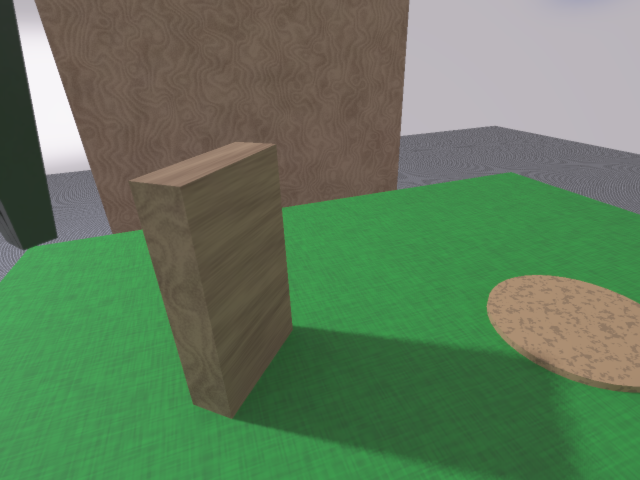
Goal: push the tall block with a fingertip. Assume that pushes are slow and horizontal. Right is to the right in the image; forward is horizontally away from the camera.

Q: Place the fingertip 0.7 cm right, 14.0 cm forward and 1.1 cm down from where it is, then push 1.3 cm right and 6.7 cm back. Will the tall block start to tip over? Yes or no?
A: Yes
